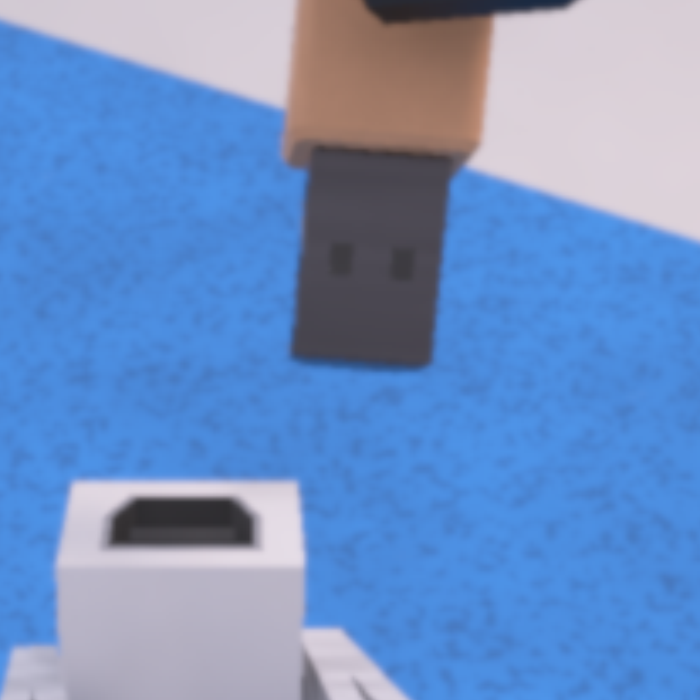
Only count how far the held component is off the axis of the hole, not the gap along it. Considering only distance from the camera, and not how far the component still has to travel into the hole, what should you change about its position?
Move it closer to the camera

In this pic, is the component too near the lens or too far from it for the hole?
Too far

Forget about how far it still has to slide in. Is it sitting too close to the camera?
No

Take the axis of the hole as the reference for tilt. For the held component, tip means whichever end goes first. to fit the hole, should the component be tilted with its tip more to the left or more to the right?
right

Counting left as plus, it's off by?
-10.2 mm

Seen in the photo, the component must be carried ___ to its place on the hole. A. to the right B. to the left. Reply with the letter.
B

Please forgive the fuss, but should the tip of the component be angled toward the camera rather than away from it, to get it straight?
No
